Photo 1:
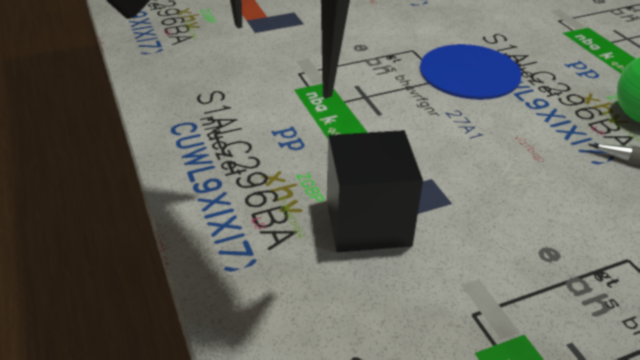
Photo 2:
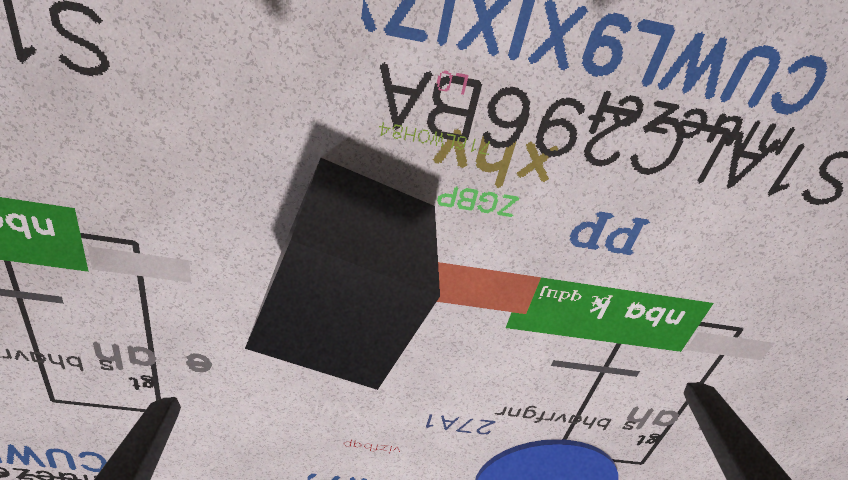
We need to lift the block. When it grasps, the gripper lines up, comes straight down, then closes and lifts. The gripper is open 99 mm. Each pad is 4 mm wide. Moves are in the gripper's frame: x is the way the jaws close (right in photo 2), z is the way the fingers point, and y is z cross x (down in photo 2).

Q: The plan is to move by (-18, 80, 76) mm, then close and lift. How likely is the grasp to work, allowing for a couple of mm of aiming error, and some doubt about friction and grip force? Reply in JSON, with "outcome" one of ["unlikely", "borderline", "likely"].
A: {"outcome": "unlikely"}
